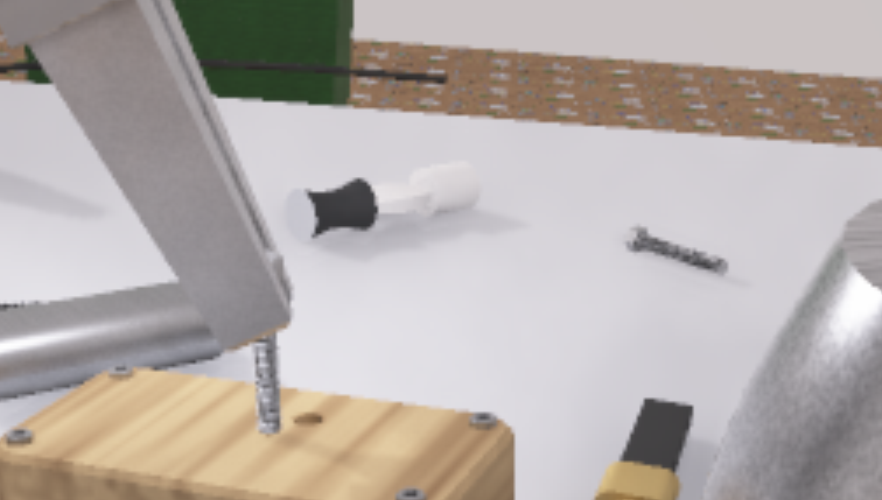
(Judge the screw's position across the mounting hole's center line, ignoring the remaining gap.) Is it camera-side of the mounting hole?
Yes.

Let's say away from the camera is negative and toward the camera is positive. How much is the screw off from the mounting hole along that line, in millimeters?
+5.6 mm

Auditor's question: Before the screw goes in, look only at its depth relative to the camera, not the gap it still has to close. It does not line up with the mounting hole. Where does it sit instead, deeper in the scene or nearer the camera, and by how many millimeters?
Nearer the camera, 5.6 mm

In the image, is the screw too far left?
Yes

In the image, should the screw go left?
No

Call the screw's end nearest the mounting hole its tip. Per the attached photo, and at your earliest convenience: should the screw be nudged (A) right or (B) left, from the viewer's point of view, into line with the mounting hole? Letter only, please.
A
